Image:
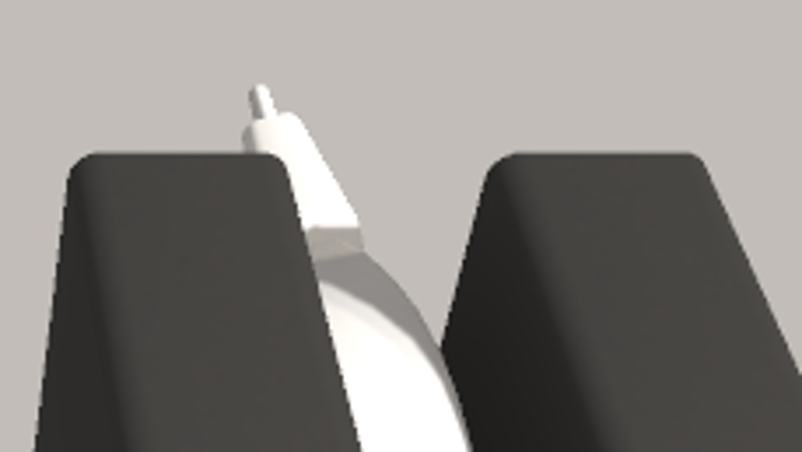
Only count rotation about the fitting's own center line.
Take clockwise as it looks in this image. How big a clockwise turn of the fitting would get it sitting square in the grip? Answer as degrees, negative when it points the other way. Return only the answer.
18
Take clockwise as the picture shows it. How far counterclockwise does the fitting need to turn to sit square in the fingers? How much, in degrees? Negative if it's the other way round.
-18
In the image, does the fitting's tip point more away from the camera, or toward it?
Away
